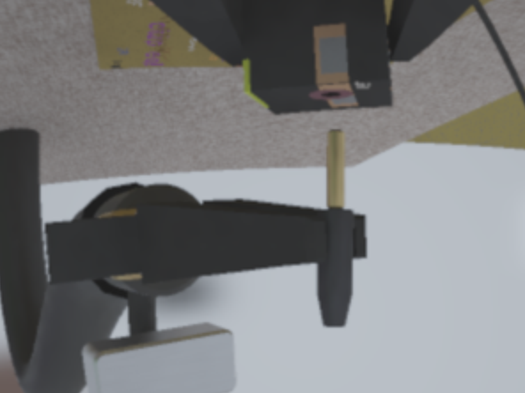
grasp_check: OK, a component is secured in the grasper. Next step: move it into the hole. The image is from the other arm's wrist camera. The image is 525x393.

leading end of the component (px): x=335, y=130
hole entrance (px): x=331, y=94
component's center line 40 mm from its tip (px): x=334, y=308
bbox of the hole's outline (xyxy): [320, 91, 341, 96]
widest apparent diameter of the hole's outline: 21 px
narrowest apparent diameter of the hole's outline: 5 px
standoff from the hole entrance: 8.0 mm
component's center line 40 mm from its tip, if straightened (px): x=343, y=306

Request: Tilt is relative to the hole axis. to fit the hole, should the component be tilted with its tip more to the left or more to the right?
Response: left

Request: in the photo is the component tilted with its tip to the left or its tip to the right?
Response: right

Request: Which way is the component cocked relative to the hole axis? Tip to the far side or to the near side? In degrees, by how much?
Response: far side, 2.6°
